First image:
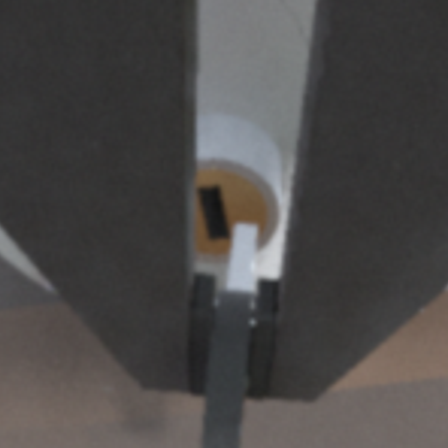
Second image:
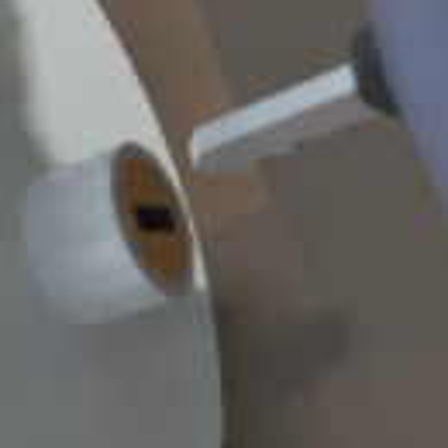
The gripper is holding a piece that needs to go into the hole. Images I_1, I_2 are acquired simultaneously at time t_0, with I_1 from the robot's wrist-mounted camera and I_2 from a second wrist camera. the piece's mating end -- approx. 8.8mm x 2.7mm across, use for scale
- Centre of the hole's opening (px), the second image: (154, 219)
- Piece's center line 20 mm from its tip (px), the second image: (356, 95)

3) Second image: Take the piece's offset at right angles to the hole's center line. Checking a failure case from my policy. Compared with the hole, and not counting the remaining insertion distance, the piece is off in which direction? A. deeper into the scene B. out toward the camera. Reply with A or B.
A

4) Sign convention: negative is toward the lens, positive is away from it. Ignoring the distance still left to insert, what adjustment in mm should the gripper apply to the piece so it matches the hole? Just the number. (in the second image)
-1.2
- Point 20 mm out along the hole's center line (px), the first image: (204, 308)
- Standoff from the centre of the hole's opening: 7.0 mm
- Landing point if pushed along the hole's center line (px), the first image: (247, 211)
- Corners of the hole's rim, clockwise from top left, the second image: (131, 204), (168, 206), (176, 233), (139, 232)
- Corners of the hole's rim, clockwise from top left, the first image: (196, 187), (220, 184), (231, 238), (208, 240)
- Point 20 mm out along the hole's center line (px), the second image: (316, 160)
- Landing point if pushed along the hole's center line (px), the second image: (144, 180)
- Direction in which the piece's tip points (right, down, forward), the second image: [-0.88, 0.33, 0.33]
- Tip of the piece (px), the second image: (198, 159)

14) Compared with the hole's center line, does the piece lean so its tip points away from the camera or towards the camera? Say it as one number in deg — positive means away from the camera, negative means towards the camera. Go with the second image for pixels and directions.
+7

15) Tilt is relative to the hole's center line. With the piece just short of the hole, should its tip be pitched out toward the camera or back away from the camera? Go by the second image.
Out toward the camera
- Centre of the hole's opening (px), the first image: (214, 213)

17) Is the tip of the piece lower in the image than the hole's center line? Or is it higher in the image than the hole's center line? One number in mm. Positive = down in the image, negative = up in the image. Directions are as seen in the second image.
-4.5

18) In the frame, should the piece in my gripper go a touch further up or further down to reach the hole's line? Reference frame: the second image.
down
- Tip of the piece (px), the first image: (245, 242)
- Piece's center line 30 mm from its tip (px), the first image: (228, 381)

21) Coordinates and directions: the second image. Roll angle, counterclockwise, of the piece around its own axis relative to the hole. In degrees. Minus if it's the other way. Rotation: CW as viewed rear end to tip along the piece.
-12

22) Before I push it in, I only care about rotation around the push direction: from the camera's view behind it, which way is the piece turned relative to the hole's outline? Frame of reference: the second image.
Clockwise
